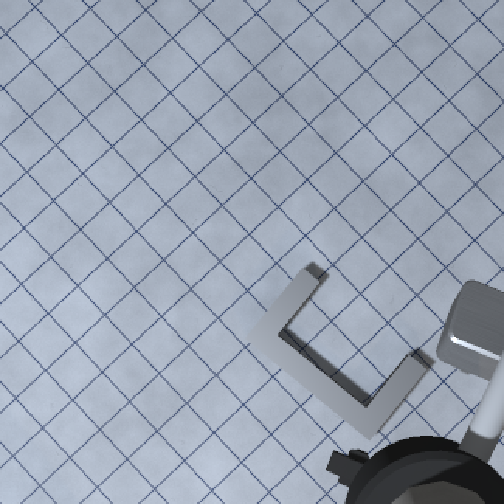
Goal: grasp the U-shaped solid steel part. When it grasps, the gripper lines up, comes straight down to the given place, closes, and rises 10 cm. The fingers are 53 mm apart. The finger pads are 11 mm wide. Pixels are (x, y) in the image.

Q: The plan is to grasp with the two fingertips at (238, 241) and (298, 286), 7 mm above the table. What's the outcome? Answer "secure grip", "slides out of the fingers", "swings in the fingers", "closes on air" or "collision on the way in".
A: collision on the way in
